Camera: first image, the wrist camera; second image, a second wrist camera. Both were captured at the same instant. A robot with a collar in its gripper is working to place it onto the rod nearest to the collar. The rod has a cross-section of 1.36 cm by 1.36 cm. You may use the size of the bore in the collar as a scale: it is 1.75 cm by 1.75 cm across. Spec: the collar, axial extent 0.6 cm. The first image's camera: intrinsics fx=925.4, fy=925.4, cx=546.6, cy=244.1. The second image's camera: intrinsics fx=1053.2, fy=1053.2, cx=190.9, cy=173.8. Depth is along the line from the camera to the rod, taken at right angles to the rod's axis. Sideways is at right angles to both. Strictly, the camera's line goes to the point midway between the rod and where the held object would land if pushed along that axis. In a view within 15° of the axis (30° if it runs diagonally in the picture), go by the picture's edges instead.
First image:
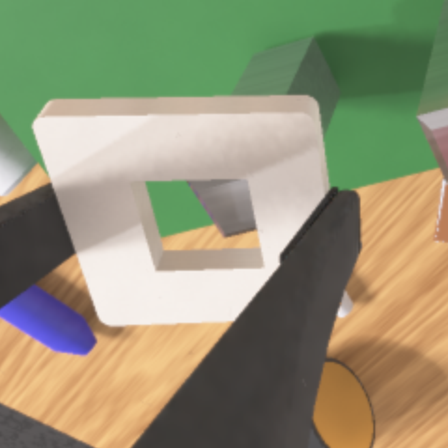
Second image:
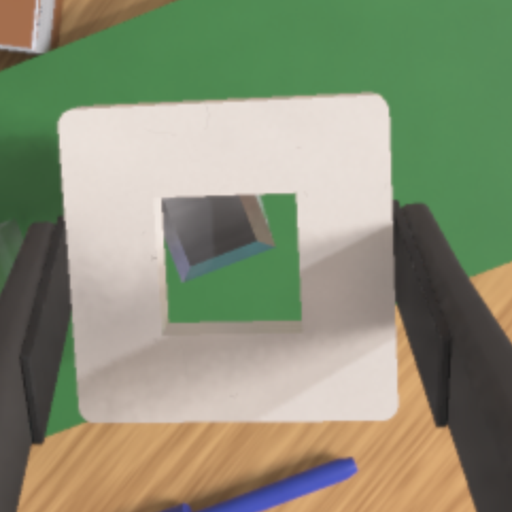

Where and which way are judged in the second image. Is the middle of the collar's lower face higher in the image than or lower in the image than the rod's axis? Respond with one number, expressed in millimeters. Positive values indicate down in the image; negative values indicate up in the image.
3.7
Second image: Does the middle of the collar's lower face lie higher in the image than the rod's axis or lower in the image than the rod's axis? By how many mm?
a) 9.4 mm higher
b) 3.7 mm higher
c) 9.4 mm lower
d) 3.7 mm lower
d
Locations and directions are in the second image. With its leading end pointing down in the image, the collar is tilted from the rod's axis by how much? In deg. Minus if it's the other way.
-2
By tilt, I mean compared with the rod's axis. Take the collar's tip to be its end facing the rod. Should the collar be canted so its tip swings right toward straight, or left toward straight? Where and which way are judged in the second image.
Left
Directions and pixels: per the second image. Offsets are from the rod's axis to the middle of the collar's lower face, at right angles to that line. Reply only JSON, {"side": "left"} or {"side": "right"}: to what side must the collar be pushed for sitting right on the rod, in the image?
{"side": "left"}
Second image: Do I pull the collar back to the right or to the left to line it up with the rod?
left
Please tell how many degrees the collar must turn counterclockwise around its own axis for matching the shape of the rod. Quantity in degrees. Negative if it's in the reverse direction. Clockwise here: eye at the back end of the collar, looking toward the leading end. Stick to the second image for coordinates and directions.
19
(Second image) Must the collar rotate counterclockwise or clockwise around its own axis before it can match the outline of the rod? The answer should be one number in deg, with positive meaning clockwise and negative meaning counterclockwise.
-19
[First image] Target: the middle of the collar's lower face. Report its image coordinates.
(207, 206)
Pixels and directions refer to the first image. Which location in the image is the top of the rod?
(236, 206)
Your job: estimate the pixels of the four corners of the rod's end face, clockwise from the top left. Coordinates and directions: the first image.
(197, 191), (247, 177), (274, 221), (225, 234)
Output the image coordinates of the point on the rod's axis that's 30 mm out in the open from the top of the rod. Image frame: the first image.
(179, 328)
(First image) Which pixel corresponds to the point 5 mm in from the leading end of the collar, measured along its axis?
(200, 223)
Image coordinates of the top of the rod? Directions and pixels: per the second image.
(210, 220)
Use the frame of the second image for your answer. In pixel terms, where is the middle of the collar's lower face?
(232, 255)
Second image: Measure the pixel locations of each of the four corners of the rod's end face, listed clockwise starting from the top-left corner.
(163, 200), (231, 174), (257, 241), (190, 266)
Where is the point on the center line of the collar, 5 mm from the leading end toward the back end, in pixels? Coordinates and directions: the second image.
(228, 264)
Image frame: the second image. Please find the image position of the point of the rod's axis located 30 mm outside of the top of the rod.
(208, 263)
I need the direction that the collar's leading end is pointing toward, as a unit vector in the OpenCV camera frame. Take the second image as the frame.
[0.12, -0.14, 0.98]
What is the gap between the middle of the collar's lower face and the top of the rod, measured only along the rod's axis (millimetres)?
5.2
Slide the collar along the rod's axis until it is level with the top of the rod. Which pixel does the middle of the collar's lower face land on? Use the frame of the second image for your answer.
(231, 248)
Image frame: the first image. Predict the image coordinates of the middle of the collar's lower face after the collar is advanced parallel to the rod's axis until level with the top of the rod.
(216, 187)
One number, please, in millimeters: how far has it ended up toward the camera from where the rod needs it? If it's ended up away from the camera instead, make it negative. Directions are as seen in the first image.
+2.0 mm
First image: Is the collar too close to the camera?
Yes.
